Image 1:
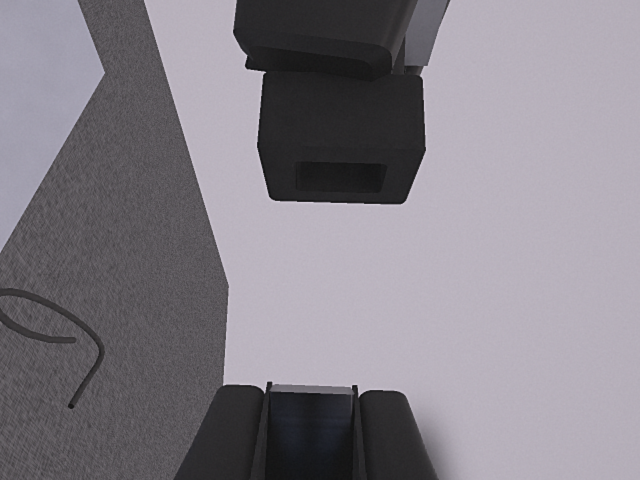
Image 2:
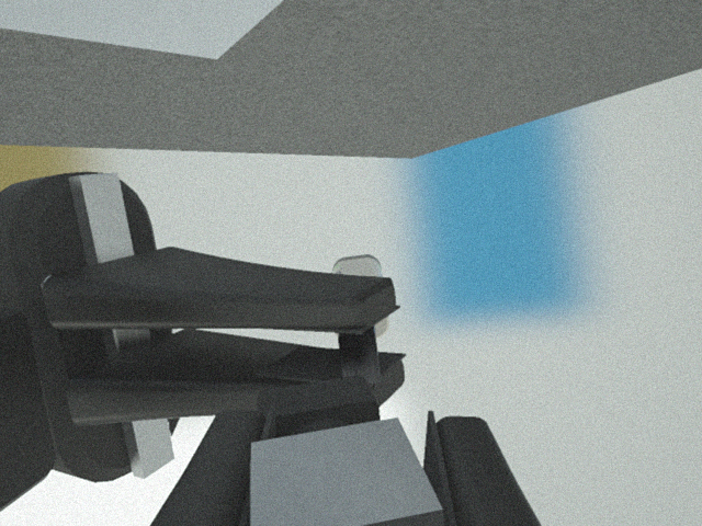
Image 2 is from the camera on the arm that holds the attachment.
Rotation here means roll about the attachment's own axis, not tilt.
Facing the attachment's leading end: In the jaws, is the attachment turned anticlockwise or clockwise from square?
Clockwise
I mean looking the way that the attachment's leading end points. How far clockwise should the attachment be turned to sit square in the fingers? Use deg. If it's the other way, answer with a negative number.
8
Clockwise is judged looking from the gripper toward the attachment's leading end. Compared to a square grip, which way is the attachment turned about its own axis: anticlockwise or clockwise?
Anticlockwise
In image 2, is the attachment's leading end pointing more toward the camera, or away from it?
Away
